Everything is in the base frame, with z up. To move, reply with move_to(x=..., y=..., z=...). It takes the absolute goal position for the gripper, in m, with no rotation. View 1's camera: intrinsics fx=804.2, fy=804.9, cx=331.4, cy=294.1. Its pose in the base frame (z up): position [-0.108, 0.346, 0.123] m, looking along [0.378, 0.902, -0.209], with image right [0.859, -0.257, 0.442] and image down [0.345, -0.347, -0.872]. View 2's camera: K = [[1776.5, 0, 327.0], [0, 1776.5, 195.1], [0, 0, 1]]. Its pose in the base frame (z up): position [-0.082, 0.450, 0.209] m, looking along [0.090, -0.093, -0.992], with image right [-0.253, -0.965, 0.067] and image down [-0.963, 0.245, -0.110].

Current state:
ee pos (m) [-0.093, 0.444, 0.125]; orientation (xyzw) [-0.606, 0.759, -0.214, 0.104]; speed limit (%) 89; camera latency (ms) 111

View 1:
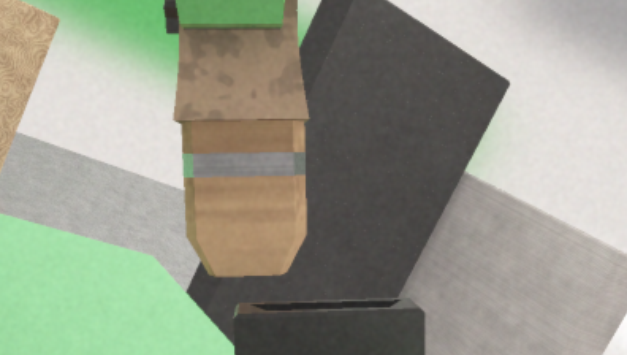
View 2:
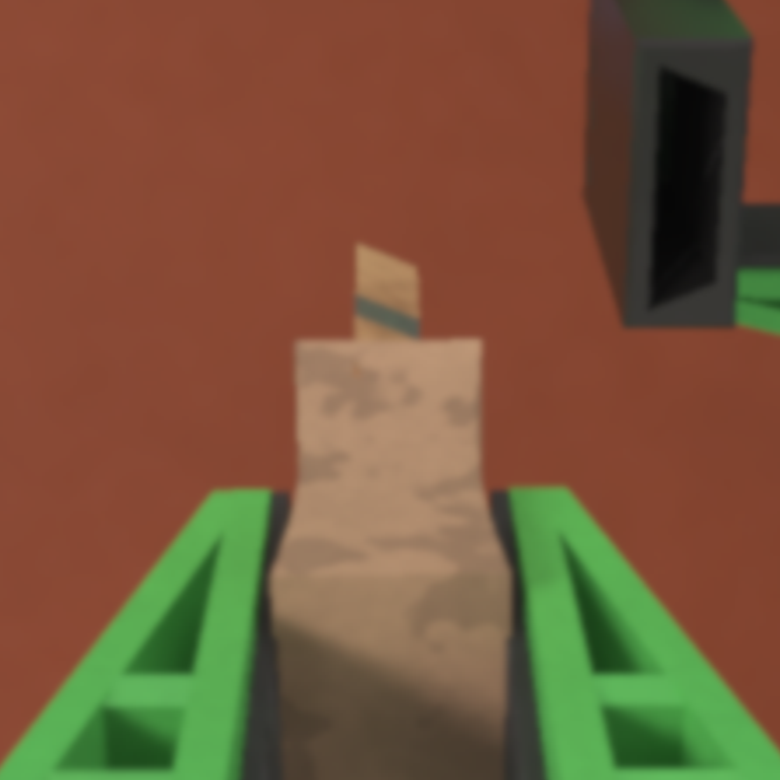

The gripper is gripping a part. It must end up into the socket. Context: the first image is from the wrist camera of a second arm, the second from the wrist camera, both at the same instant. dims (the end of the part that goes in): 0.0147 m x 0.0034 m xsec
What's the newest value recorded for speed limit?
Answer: 89%
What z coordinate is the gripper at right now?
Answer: 0.125 m
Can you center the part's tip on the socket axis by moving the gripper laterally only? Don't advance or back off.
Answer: move_to(x=-0.090, y=0.425, z=0.131)
